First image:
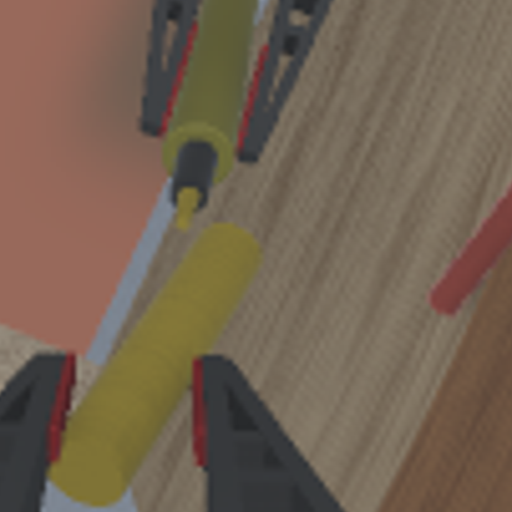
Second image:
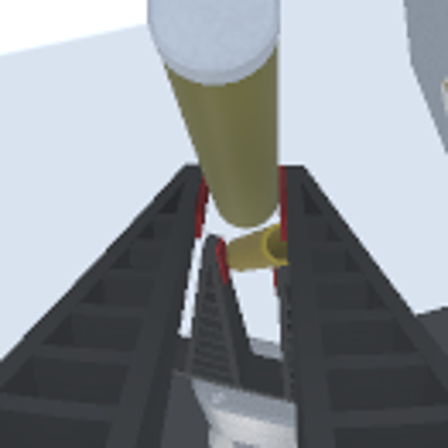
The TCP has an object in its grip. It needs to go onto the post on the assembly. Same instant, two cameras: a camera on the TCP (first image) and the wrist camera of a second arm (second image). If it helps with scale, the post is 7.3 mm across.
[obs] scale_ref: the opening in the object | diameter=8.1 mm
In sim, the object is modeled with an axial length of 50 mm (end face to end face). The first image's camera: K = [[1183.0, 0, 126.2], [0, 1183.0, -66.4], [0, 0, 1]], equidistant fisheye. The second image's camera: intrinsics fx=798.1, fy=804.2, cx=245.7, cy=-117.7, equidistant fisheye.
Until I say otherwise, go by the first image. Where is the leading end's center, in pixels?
(229, 251)
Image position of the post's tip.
(182, 224)
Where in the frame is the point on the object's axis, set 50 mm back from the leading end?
(84, 472)
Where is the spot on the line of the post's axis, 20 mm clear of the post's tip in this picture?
(166, 296)
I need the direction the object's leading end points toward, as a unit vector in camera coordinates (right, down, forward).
[0.40, -0.30, 0.87]
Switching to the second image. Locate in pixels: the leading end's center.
(282, 243)
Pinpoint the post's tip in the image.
(250, 218)
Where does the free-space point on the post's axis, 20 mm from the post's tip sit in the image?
(252, 232)
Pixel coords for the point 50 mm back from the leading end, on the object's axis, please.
(241, 254)
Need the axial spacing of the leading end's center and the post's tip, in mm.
10.8 mm
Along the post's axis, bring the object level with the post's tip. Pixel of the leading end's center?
(283, 236)
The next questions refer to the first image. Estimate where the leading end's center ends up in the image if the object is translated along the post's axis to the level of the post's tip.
(235, 214)
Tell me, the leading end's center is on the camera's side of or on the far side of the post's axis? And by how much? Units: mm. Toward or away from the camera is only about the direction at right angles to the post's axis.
camera's side, 3.4 mm
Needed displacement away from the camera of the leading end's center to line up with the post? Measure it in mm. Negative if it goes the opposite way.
3.4
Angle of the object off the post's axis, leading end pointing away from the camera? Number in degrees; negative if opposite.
-3
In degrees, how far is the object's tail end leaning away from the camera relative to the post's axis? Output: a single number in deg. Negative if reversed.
3
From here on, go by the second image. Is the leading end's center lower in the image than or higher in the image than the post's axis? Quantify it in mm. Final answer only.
lower, 4.4 mm
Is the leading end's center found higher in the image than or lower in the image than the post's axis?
lower
